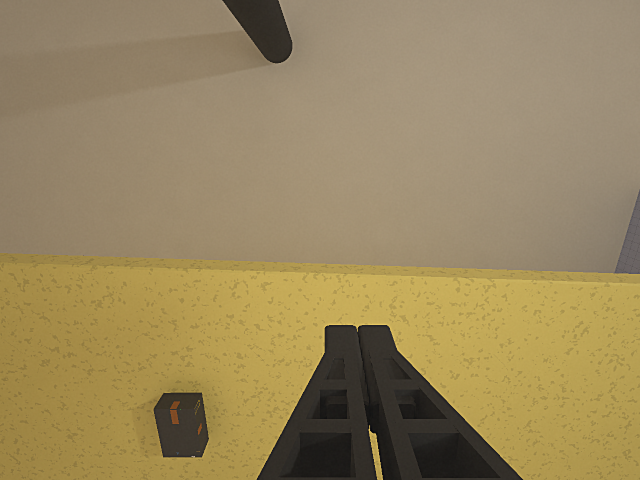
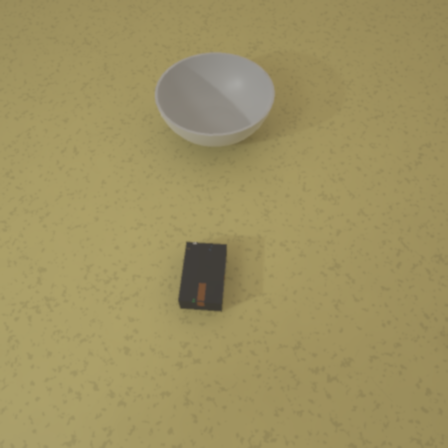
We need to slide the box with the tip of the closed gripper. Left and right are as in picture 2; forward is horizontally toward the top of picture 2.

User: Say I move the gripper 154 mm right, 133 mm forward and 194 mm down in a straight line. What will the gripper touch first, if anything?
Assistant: Nothing
